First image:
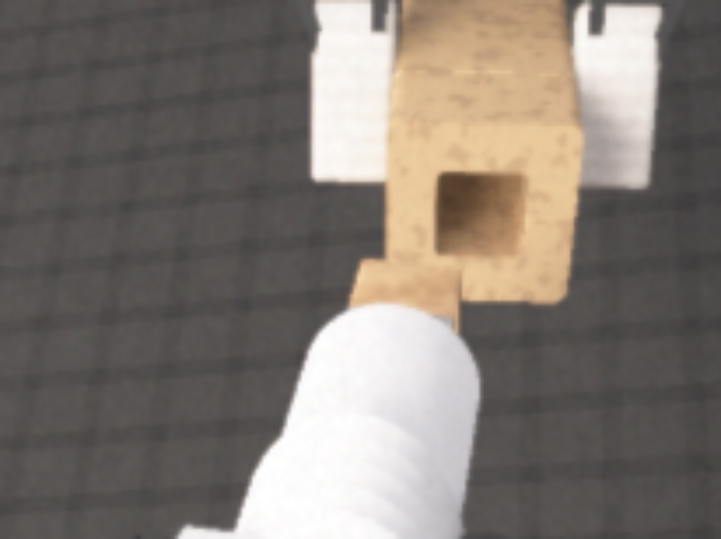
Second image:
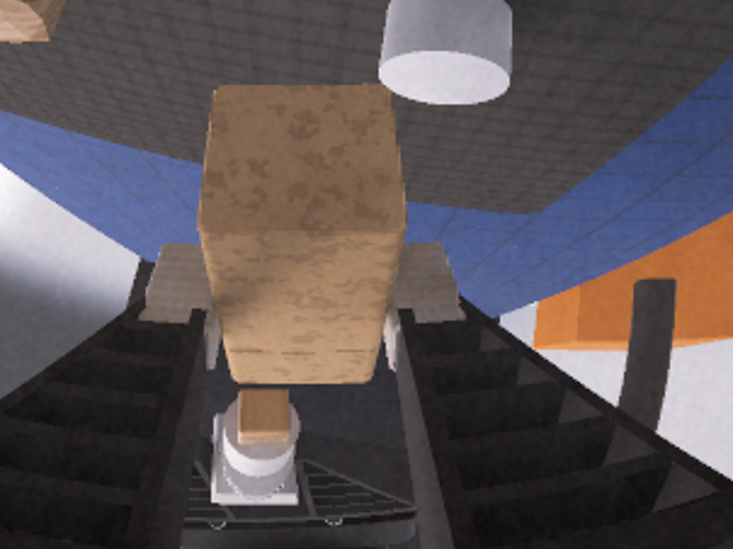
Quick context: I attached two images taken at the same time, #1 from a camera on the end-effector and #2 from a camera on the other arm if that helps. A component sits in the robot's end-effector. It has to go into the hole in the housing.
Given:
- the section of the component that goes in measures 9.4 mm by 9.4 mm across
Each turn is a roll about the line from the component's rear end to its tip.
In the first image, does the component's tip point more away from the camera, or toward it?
Away
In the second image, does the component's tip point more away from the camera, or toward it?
Toward
